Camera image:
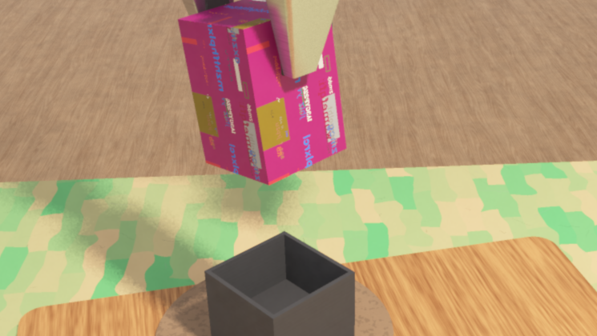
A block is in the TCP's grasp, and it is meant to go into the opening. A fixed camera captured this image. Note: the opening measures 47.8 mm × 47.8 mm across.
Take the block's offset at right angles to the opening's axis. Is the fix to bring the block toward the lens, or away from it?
Away from the lens, 2.3 mm.
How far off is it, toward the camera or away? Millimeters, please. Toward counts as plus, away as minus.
+2.3 mm
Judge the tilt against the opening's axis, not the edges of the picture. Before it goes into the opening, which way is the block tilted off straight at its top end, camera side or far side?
Far side
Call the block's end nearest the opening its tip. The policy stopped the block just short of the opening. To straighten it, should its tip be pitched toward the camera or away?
Its tip should be pitched away from the camera.
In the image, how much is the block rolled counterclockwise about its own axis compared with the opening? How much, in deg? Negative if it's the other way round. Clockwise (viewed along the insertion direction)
0
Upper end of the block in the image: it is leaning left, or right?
left
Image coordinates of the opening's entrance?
(279, 271)
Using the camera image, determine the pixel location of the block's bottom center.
(275, 155)
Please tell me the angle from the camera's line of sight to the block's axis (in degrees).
68
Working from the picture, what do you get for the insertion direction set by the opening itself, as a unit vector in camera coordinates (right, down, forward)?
[0.03, 0.87, 0.50]
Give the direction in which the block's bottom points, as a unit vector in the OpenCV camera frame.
[0.13, 0.90, 0.41]
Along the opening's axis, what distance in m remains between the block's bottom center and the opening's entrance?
0.0651 m
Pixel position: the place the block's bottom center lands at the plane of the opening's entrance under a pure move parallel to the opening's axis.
(281, 274)
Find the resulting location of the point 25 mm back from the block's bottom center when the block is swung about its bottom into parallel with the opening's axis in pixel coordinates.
(273, 104)
